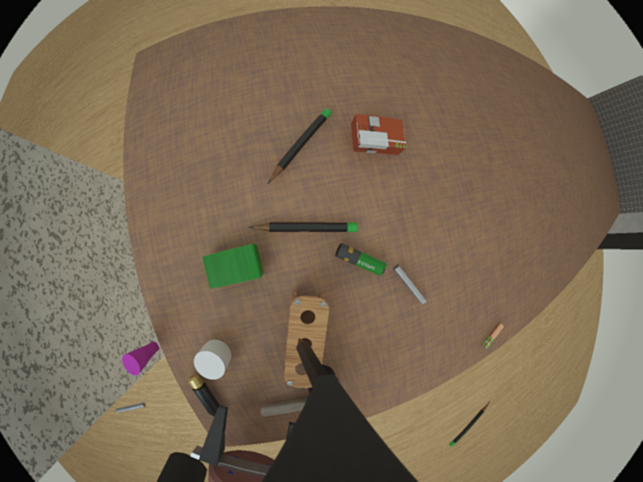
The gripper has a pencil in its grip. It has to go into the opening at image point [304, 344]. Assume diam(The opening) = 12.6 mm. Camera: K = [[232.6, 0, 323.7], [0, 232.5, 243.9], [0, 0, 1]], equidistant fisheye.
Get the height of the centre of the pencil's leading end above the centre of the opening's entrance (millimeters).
34.9
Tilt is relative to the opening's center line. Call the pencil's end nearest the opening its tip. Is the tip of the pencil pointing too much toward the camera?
No
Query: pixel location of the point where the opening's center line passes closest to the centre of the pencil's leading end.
[308, 364]
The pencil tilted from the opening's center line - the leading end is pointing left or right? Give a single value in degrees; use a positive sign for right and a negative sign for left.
-5.9
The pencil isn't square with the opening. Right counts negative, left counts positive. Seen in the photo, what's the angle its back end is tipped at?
-5.9°
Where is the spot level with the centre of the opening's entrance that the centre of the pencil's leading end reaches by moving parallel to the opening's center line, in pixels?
[297, 322]
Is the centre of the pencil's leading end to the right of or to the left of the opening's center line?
Left
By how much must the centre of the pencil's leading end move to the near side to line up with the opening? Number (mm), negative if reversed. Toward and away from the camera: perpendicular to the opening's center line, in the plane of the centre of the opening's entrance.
-20.8
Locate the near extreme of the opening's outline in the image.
[303, 337]
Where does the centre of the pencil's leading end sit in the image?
[299, 338]
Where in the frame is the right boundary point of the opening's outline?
[312, 343]
